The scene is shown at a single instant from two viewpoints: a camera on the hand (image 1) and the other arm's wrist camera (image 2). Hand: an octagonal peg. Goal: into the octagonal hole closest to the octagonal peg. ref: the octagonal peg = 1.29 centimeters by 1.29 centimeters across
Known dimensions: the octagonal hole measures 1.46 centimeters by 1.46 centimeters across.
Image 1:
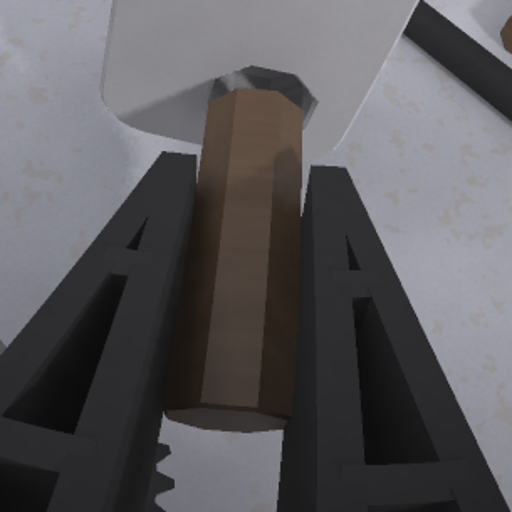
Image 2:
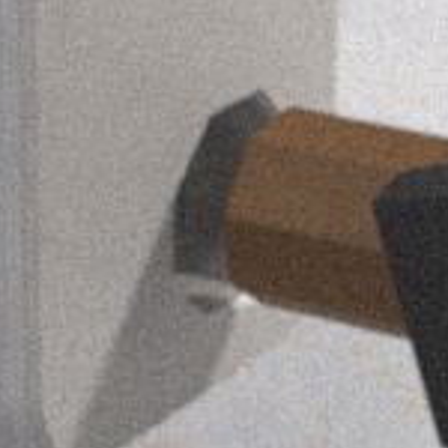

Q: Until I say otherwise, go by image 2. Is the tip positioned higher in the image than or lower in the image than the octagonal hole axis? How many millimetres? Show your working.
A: Tip at (270, 204), octagonal hole at (236, 207)
Gap along the axis ≈ 3.2 mm
Pushed straight in, it lands at (230, 195)
Its miss has a component of 10.4 px toward the top of the picture
Scale that way ≈ 14.43 px/mm
Offset = 10.4 / 14.43 = 0.7 mm
Final answer: Higher, 0.7 mm
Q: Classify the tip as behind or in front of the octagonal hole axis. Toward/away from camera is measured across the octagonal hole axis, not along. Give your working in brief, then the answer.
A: Image 2: tip at (270, 204), octagonal hole at (236, 207)
Image 1: tip at (254, 116), octagonal hole at (259, 105)
Let g be the gap along the axis, d the offset away from image 2's camera, and s the offset downward in image 2
s ≈ -0.7 mm
In image 2 it looks 2.2 mm out along the axis: 0.87 g + 0.49 d = 2.2
In image 1 it looks -0.5 mm across the axis (right is positive): 0.83 d - 0.56 s = -0.5
Solving: g = 3.1 mm, d = -1.1 mm
Final answer: In front
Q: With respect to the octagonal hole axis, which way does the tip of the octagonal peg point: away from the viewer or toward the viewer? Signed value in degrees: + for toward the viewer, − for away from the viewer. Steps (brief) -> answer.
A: If it were straight, the octagonal peg would be seen about 61° from end-on
It's seen about 63° from end-on
Its rear end leans 63 - 61 = 2° away from the viewer, so its tip points toward the viewer
Final answer: 2
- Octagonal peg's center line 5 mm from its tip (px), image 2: (334, 218)
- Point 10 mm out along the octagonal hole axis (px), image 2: (362, 234)
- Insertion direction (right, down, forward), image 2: [-0.89, -0.15, 0.43]
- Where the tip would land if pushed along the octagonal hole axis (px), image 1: (256, 99)
